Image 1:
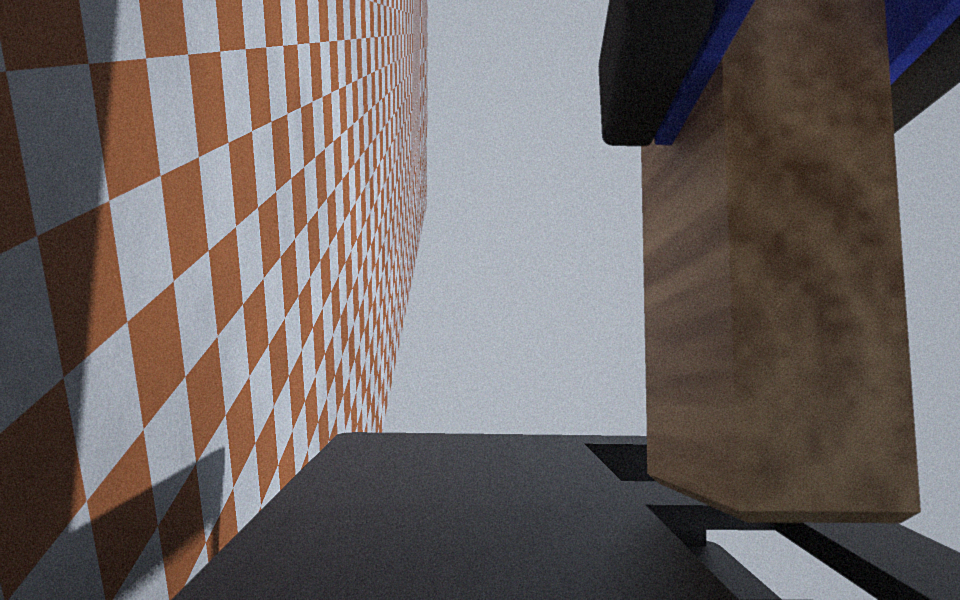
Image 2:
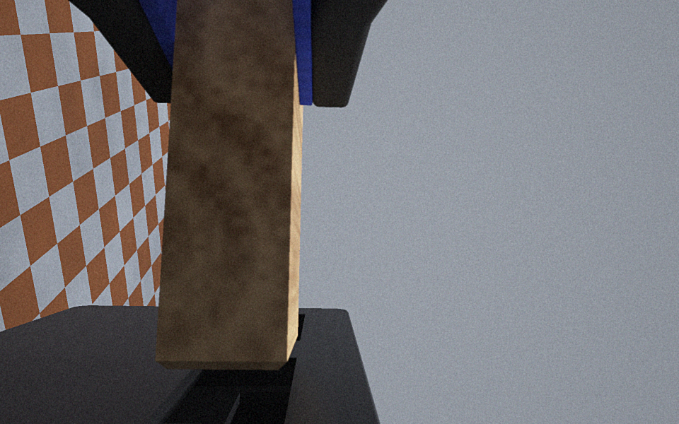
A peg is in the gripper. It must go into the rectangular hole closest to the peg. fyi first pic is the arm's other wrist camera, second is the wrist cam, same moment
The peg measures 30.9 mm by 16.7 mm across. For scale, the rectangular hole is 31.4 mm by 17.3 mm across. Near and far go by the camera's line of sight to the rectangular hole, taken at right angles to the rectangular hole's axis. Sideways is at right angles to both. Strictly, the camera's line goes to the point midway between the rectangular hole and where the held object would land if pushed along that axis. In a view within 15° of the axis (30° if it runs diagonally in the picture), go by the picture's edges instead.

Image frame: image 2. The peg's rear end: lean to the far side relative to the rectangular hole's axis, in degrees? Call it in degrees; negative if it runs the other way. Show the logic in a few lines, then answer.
If it were straight, the peg would be seen about 76° from end-on
It's seen about 82° from end-on
Its rear end leans 82 - 76 = 6° to the far side, so its tip points to the near side
Answer: 6
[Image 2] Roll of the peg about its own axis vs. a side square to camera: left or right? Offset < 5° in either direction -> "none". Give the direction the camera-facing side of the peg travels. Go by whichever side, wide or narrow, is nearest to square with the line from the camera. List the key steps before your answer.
Across its tip, its midline runs from (194, 353) to (285, 353)
Square to the camera, that would run from (192, 354) to (285, 352)
So it's rolled about 9° left
Answer: left
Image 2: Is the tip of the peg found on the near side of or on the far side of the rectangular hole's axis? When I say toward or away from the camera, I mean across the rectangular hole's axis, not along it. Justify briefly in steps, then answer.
Image 2: tip at (239, 353), rectangular hole at (235, 383)
Image 1: tip at (759, 500), rectangular hole at (760, 543)
Let g be the gap along the axis, d the offset away from image 2's camera, and s the offset to the right in image 2
s ≈ 0.5 mm
In image 2 it looks 4.5 mm out along the axis: 0.96 g + 0.3 d = 4.5
In image 1 it looks -0.2 mm across the axis (right is positive): -0.53 d + 0.85 s = -0.2
Solving: g = 4.3 mm, d = 1.2 mm
Answer: far side
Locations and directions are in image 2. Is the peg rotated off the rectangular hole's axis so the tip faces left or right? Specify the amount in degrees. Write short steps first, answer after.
Tip at (239, 353)
50 mm back along its center line: (251, 52)
If it were straight, that would be at (247, 39)
The difference has a component of 4.7 px right
At about 6.15 px/mm, that's 4.7 / 6.15 = 0.8 mm
Its rear end leans asin(0.8 / 50) = 1° that way, so its tip points left
Answer: left, 1°
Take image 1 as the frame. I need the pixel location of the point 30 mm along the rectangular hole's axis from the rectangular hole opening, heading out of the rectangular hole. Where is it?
(762, 268)
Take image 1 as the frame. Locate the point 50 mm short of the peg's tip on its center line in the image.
(741, 73)
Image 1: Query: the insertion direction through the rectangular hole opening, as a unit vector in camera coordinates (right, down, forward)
[-0.02, 1.00, -0.03]
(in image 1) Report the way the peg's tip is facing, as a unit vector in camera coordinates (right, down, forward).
[-0.01, 0.99, -0.14]
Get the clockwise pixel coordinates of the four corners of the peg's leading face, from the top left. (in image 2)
(166, 369), (213, 341), (290, 342), (278, 369)
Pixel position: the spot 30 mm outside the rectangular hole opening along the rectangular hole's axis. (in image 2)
(240, 190)
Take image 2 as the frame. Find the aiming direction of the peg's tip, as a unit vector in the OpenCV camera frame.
[-0.01, 0.99, -0.14]
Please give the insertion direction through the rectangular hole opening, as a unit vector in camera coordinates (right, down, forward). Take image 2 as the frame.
[-0.02, 1.00, -0.03]
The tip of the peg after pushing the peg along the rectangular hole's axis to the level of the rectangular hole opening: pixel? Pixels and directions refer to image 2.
(239, 381)
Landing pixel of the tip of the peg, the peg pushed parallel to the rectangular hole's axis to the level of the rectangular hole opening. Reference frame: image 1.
(758, 539)
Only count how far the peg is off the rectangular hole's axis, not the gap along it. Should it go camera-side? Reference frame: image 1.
Yes.
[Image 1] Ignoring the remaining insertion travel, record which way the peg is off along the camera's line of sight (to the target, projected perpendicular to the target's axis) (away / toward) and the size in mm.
Away, 1.3 mm
